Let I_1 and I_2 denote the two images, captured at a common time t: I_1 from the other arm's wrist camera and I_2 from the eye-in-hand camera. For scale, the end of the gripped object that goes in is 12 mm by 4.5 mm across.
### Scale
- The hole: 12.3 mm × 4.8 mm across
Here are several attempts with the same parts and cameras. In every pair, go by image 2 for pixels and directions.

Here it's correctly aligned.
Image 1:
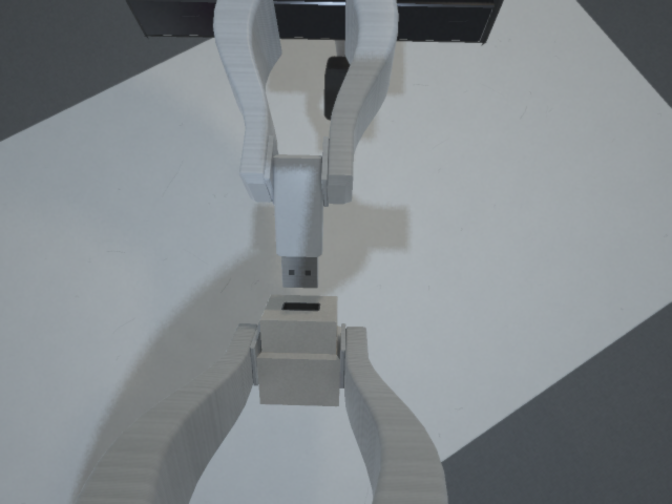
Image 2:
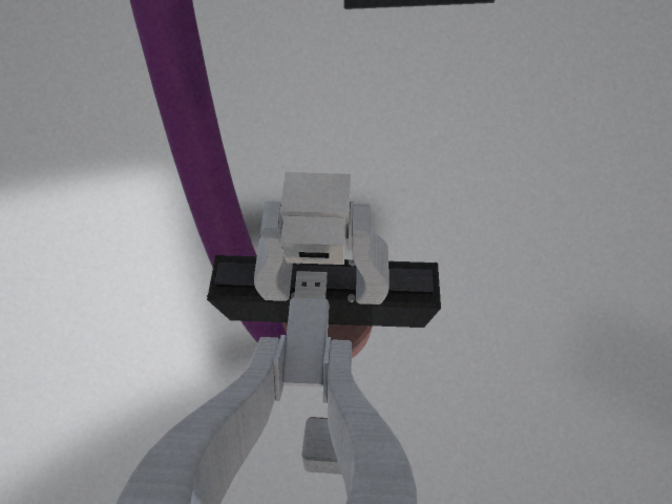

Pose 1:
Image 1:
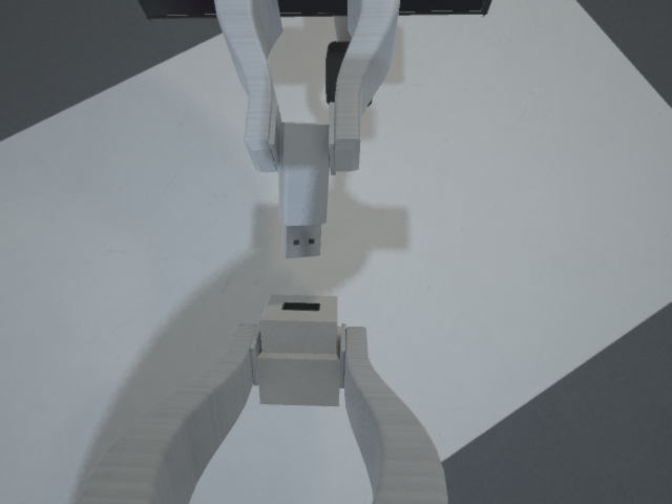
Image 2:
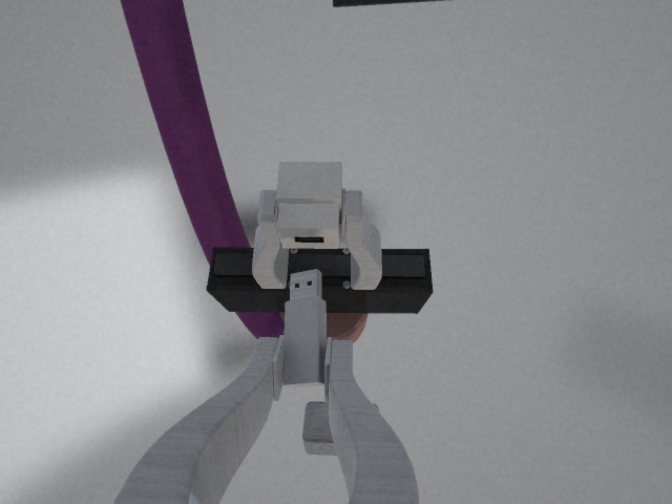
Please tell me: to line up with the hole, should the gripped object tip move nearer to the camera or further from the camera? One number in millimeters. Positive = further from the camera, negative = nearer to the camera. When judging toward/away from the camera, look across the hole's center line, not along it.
4
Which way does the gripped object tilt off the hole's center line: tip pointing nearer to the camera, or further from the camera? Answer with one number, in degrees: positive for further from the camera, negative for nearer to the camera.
0
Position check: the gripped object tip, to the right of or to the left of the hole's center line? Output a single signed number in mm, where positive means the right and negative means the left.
0
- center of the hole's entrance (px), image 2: (309, 239)
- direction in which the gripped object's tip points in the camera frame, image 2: [-0.03, -0.90, 0.44]
